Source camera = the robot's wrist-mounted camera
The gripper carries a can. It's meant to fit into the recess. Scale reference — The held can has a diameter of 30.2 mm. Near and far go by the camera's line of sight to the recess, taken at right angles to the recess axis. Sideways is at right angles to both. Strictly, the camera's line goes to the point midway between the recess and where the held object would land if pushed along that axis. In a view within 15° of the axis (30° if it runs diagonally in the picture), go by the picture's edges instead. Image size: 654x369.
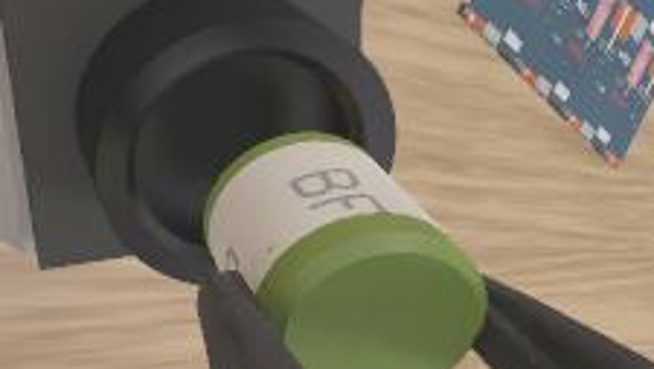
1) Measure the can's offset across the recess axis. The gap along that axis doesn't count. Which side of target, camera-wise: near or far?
Far.
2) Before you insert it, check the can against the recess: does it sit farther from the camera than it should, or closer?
Farther
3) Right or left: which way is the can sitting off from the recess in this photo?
right
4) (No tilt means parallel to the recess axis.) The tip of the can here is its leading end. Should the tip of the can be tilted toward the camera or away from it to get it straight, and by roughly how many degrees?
Away from the camera, 2°
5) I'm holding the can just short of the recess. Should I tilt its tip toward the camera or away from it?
Away from the camera.
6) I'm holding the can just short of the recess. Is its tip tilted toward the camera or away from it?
Toward the camera.
